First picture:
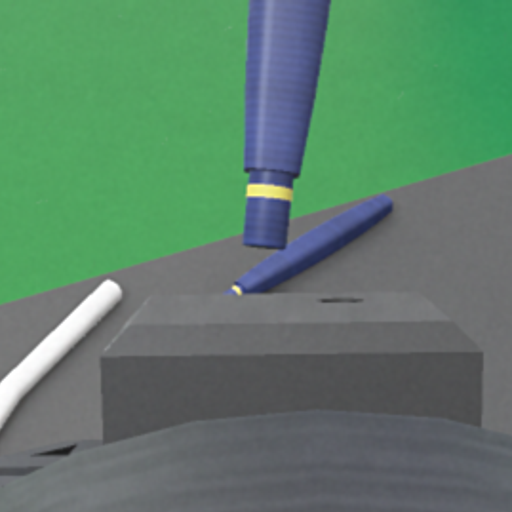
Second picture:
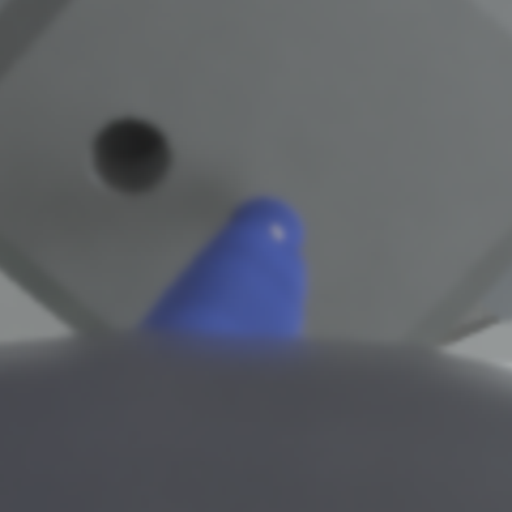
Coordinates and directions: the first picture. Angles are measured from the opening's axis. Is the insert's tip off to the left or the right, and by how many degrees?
The left, 7°
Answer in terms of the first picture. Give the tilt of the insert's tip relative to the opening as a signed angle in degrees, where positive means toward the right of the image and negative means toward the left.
-7°
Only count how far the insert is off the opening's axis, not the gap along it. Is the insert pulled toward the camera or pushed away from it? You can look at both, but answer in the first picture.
pulled
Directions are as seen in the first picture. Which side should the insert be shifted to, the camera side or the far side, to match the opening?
The far side, 2.7 mm.
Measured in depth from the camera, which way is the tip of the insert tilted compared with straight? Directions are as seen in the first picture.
Toward the camera
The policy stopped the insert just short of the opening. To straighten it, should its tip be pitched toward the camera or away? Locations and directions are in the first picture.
Its tip should be pitched away from the camera.
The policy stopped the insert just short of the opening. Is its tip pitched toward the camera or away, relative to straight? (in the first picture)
Its tip is pitched toward the camera.
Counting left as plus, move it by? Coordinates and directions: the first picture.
-6.2 mm
